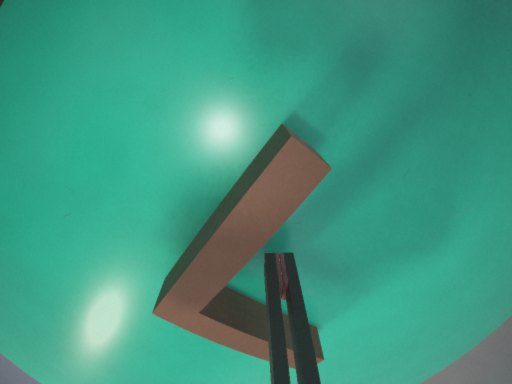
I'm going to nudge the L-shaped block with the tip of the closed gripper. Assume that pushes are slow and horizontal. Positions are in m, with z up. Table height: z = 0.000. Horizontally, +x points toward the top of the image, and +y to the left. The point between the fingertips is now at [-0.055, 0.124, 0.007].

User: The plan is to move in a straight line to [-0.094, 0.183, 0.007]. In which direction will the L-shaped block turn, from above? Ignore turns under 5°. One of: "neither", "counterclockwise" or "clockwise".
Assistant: neither
